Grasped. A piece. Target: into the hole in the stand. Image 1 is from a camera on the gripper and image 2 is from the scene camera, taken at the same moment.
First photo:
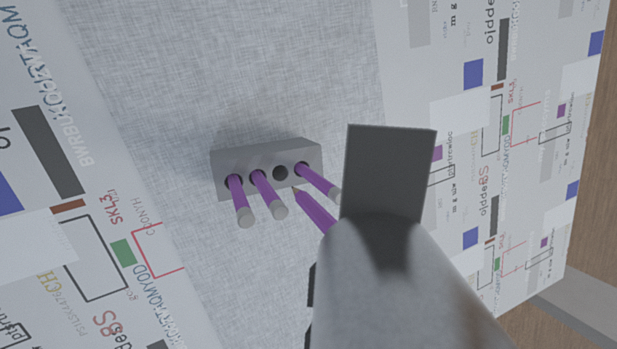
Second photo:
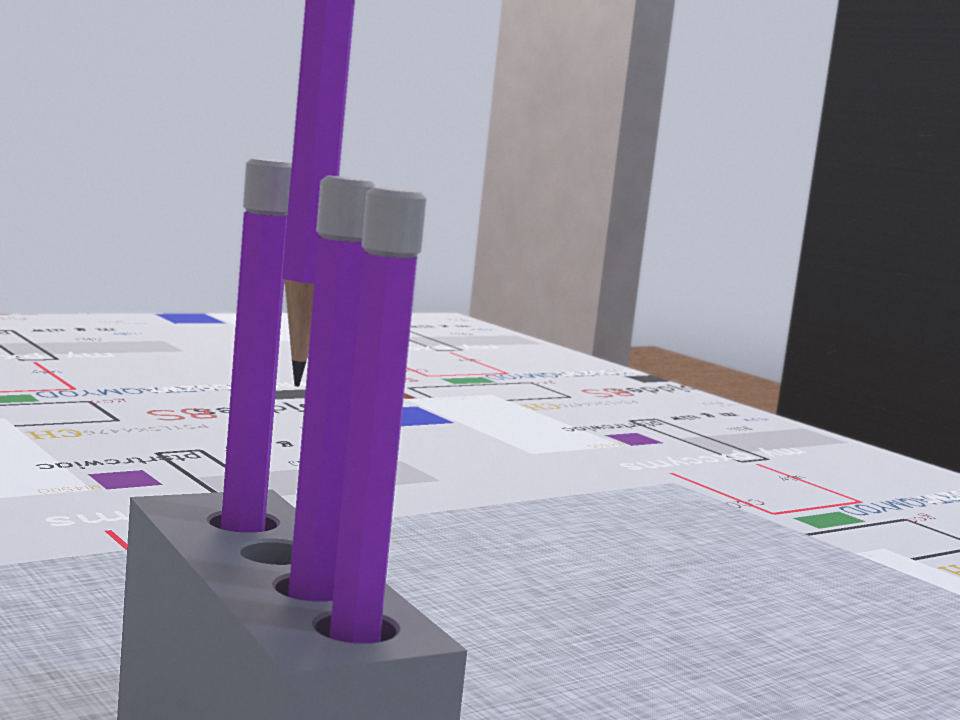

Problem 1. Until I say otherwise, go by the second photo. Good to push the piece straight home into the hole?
Yes. It's lined up and straight, so slide it straight in.
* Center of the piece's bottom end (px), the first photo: (291, 186)
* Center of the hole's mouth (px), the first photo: (280, 173)
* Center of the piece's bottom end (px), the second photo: (296, 386)
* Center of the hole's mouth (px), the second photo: (276, 551)
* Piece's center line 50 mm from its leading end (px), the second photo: (318, 138)
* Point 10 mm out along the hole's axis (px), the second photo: (280, 505)
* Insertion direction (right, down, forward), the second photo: [-0.11, 0.98, 0.18]
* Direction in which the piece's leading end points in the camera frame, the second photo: [-0.11, 0.98, 0.18]
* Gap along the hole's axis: 35.3 mm
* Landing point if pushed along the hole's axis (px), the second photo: (283, 550)
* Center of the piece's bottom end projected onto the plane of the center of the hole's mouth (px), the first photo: (280, 174)
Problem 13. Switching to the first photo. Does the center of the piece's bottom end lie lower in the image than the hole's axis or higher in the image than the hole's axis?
Lower
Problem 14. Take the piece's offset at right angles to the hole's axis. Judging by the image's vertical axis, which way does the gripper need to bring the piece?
Up
